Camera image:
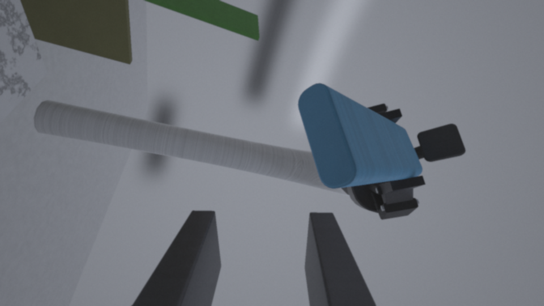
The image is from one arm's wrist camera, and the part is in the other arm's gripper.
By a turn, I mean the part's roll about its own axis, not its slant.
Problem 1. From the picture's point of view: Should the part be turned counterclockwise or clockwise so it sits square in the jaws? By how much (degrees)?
4° clockwise
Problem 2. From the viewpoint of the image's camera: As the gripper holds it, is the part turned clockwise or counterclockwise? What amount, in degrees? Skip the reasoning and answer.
4° counterclockwise
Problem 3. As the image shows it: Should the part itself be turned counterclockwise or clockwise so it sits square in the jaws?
clockwise
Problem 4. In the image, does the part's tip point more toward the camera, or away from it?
toward
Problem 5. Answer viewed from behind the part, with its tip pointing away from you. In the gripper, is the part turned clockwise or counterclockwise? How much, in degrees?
4° clockwise
